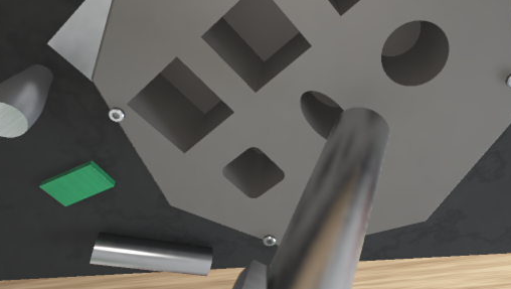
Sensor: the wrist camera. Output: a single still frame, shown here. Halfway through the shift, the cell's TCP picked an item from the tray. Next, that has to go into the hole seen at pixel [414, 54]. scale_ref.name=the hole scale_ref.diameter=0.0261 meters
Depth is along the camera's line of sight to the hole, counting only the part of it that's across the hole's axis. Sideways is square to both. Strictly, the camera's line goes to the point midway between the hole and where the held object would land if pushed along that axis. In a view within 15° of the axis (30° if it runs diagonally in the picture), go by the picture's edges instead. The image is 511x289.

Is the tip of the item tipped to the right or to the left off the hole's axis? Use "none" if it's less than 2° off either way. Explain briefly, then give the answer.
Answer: Tip at (361, 130)
50 mm back along its center line: (325, 235)
If it were straight, that would be at (388, 222)
The difference has a component of 64.2 px to the left
At about 3.6 px/mm, that's 64.2 / 3.6 = 17.8 mm
Its tail end leans asin(17.8 / 50) = 21° that way, so its tip points to the right
Answer: Right
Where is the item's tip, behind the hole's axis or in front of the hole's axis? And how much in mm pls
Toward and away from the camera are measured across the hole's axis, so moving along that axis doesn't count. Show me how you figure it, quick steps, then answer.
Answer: Tip at (361, 130), hole at (414, 54)
Gap along the axis ≈ 15.7 mm
Pushed straight in, it lands at (356, 112)
Its miss has a component of 24.2 px away from the viewer
Scale that way ≈ 2.26 px/mm
Offset = 24.2 / 2.26 = 10.7 mm
Answer: Behind, 10.7 mm
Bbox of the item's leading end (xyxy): [334, 107, 389, 152]
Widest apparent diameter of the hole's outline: 71 px
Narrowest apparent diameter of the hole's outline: 62 px
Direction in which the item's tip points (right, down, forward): [0.31, -0.58, 0.75]
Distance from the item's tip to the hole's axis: 32.4 mm
